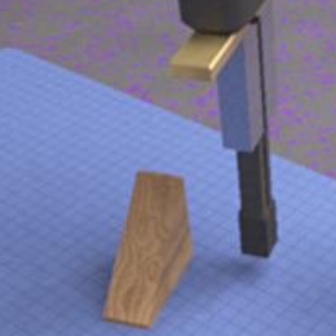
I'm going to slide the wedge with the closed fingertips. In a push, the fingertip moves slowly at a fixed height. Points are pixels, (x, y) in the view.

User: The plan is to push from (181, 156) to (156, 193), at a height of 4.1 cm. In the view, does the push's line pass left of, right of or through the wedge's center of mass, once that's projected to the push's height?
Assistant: Through it

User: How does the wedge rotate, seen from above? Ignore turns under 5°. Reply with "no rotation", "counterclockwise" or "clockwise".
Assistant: no rotation
